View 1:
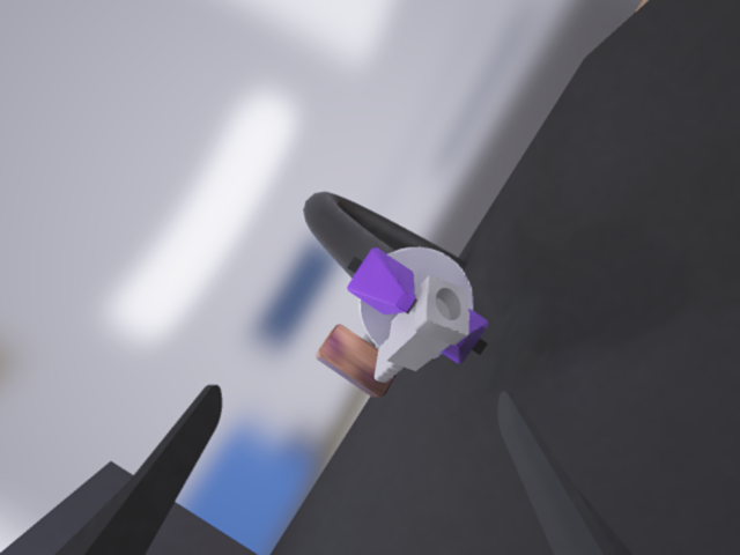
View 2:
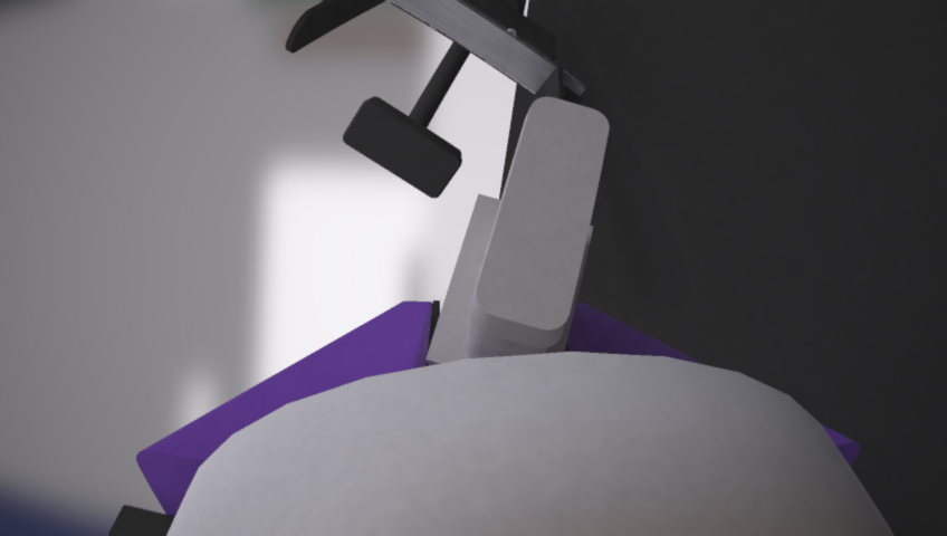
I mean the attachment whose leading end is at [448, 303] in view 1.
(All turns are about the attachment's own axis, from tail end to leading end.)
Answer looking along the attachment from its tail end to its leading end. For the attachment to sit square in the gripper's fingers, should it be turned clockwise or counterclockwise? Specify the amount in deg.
16 degrees counterclockwise

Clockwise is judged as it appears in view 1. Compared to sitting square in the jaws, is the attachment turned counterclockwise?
yes
